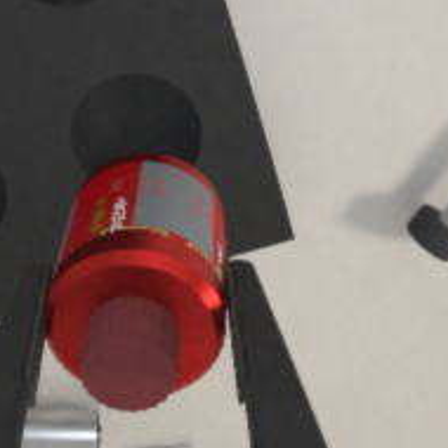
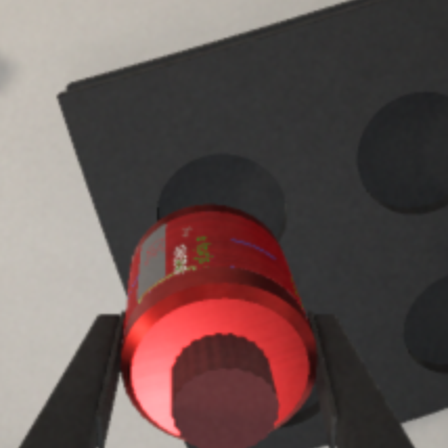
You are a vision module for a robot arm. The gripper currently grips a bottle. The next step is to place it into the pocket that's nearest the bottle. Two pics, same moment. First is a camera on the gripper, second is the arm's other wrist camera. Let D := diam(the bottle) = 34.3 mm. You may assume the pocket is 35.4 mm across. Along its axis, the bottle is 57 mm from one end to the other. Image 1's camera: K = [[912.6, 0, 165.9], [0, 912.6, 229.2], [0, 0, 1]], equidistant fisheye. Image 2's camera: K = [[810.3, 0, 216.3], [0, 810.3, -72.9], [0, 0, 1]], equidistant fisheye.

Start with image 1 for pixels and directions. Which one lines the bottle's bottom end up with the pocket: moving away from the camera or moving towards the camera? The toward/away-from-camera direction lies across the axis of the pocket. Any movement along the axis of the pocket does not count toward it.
Towards

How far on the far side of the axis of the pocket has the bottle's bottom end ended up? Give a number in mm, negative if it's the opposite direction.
+1.7

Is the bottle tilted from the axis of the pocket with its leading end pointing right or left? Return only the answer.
Right

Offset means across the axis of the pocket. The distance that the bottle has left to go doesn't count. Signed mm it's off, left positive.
-3.5 mm

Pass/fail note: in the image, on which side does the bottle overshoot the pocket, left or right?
Right

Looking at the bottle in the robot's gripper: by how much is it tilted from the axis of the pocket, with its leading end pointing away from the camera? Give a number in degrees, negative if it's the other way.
0
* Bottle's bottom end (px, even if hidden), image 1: (148, 217)
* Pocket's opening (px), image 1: (136, 136)
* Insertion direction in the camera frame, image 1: [-0.01, -0.49, 0.87]
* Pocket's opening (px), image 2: (222, 215)
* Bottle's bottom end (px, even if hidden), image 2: (208, 272)
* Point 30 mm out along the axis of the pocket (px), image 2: (222, 258)
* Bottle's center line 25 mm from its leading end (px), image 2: (214, 323)
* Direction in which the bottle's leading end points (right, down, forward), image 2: [-0.06, 0.00, 1.00]
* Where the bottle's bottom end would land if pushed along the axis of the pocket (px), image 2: (209, 209)
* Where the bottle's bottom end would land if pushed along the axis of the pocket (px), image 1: (148, 142)
